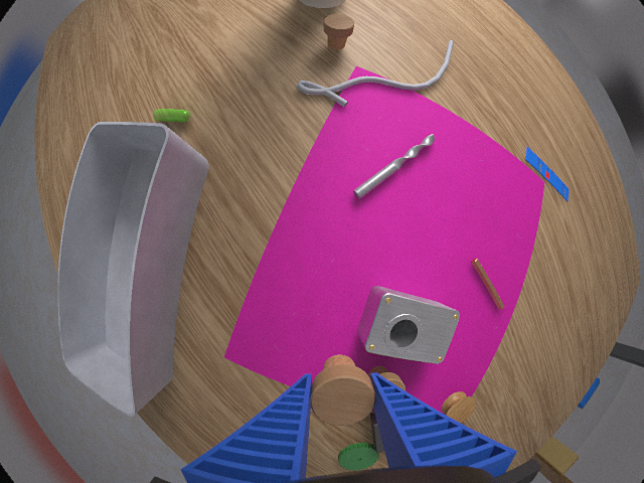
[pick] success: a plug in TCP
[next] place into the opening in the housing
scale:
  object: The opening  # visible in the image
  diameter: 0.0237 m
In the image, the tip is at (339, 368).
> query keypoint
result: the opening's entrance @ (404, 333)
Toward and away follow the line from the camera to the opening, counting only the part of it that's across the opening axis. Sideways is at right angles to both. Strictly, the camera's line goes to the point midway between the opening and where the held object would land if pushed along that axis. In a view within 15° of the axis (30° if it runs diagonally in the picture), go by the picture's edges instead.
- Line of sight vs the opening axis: 29 degrees
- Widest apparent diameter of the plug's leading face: 32 px
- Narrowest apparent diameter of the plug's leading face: 27 px
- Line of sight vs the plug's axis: 28 degrees
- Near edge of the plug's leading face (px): (331, 356)
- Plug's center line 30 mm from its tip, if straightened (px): (344, 394)
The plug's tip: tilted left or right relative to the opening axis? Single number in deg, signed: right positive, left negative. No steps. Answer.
2
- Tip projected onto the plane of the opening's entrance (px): (334, 347)
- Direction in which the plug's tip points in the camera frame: [-0.01, 0.02, 1.00]
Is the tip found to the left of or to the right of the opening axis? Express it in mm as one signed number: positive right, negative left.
-51
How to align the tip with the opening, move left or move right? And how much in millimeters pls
Right, 51 mm
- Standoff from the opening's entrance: 35 mm
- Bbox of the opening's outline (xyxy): [389, 319, 417, 347]
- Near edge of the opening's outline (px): (397, 322)
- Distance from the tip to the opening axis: 55 mm
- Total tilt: 2 degrees
